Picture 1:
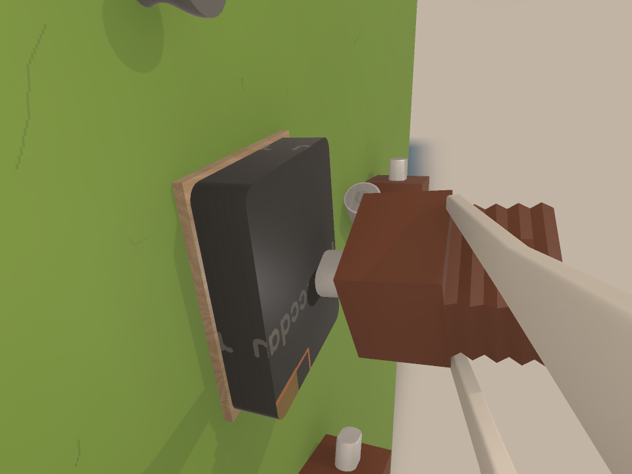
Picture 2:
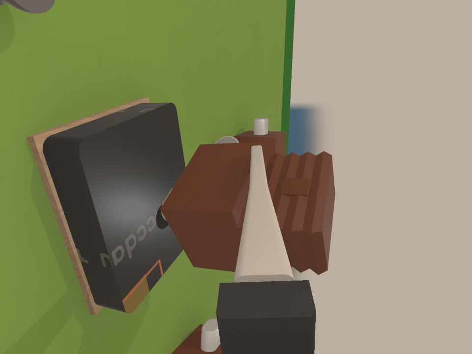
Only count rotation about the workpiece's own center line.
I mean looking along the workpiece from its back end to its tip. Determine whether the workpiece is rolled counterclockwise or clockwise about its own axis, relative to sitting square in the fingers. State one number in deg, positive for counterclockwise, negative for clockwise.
+17
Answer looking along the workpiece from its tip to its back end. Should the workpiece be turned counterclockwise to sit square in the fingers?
yes
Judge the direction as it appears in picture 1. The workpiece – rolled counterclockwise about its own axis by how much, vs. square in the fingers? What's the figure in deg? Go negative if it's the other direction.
+17
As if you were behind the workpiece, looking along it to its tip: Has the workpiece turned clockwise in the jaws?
no
